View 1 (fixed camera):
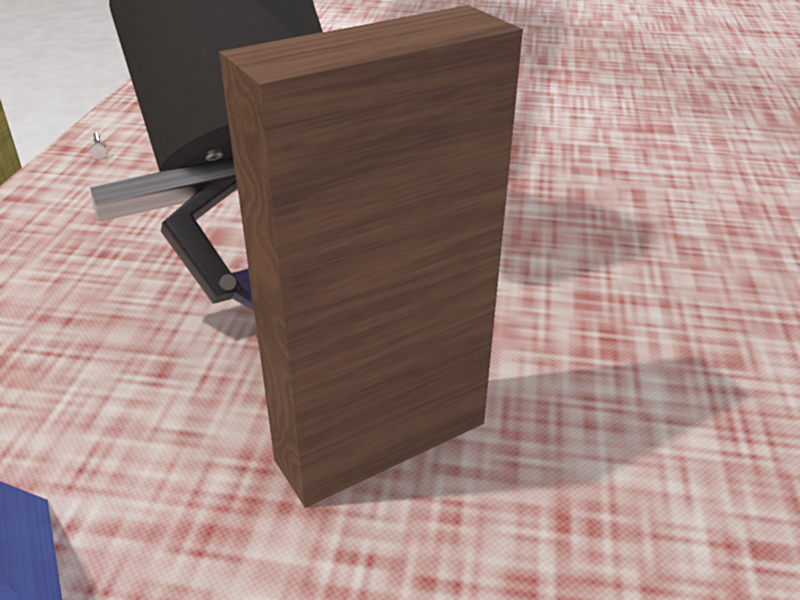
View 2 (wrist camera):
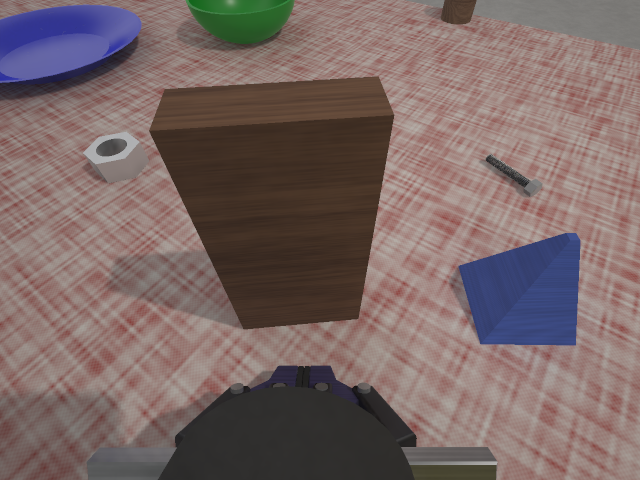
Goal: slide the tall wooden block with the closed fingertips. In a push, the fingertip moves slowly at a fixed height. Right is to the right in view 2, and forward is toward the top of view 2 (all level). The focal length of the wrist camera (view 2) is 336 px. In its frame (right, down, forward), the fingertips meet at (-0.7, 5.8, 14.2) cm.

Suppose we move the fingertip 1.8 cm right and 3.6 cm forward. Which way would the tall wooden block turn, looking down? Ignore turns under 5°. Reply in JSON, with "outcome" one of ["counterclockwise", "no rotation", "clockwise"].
{"outcome": "counterclockwise"}

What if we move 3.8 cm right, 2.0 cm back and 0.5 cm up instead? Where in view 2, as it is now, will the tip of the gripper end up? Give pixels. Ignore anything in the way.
(403, 427)

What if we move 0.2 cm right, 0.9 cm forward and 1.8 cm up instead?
(306, 339)

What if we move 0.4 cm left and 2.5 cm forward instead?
(297, 322)

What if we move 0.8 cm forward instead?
(303, 357)

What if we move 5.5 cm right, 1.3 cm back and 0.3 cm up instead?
(444, 408)

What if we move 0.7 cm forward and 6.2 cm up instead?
(294, 289)
